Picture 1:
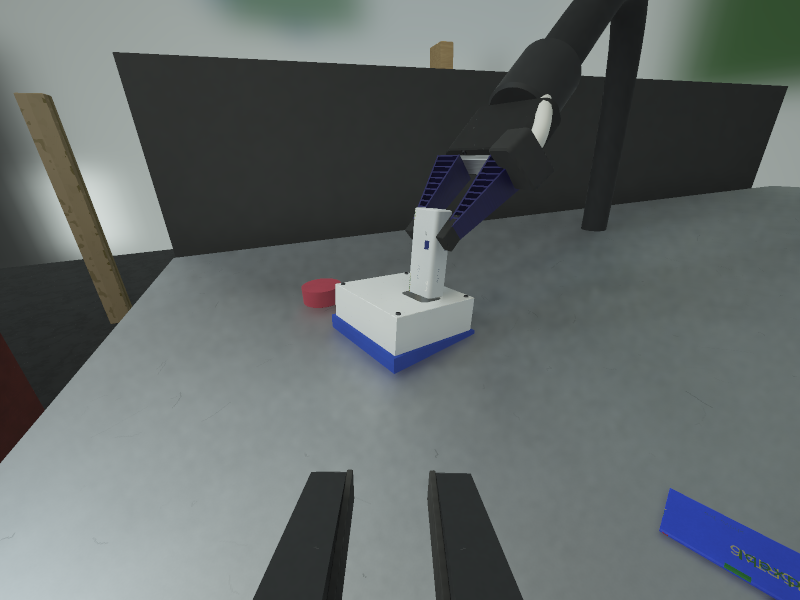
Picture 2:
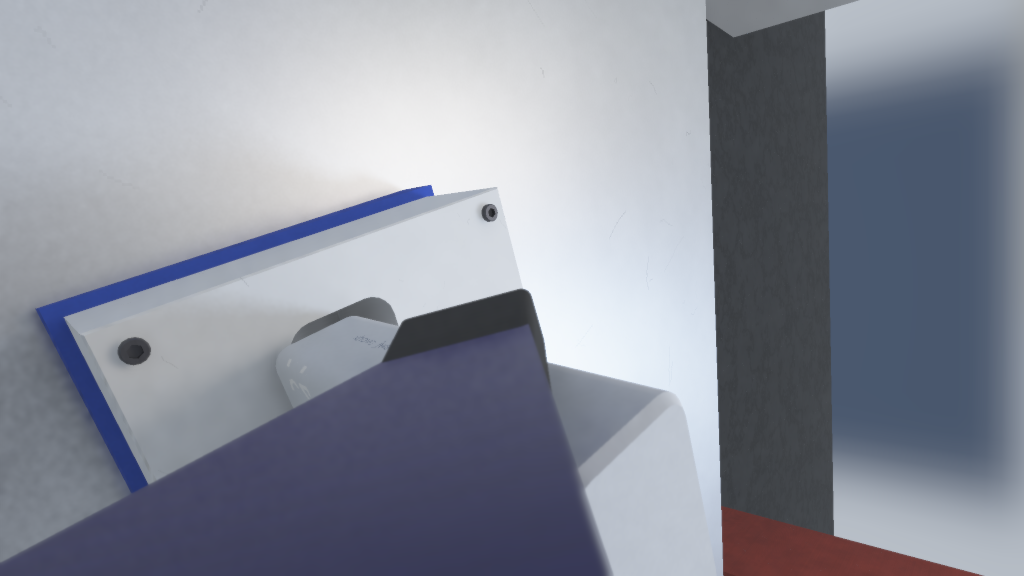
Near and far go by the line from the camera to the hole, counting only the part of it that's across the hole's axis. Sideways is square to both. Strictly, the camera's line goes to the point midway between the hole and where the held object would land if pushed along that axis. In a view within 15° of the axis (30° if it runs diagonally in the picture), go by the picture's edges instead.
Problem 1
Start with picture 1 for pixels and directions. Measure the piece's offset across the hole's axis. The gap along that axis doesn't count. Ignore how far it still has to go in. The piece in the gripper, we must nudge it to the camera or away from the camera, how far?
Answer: To the camera, 3.5 mm.

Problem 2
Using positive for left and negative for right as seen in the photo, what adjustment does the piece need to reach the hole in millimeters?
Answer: +4.0 mm

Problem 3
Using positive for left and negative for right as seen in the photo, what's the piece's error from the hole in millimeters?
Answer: -4.0 mm

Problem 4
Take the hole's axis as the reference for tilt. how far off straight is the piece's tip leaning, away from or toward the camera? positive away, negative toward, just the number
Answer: -2°

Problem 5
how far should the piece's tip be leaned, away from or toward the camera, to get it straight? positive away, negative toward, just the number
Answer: +2°
